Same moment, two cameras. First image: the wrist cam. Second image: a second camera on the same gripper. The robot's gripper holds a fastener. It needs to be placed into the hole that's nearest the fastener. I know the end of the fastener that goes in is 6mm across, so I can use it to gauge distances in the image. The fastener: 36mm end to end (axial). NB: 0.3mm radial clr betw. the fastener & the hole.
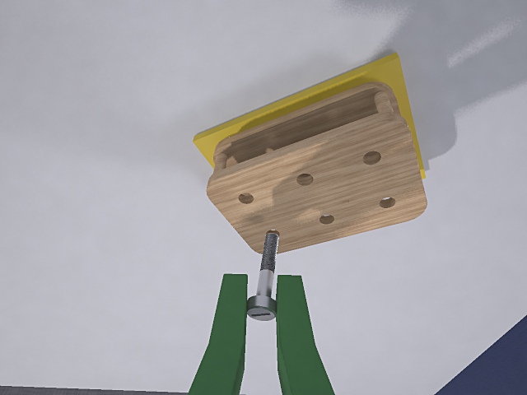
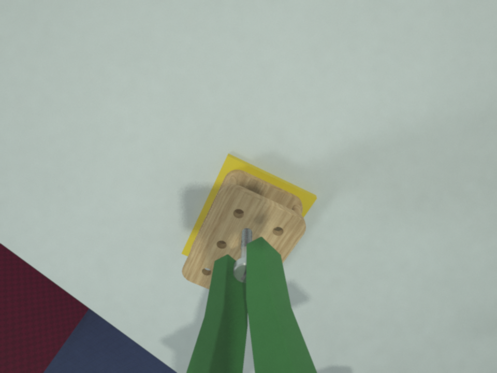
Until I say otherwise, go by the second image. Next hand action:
Tilt the fastener's tail end 3° to the left and 5° further from the camera, pivoting on its tip. Move the fastener 6.8 mm to the left and 5.9 mm nearer to the camera. Then guide it straight in.
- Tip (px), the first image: (272, 236)
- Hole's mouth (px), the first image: (272, 234)
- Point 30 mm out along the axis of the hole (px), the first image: (271, 292)
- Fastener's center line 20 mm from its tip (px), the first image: (266, 277)
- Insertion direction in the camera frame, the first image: [0.04, -0.72, 0.70]
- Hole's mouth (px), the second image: (238, 213)
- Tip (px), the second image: (247, 232)
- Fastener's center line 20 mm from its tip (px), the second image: (246, 253)
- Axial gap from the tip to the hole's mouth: 8.4 mm
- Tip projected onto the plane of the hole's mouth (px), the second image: (248, 223)
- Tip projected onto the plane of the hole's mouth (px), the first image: (272, 221)
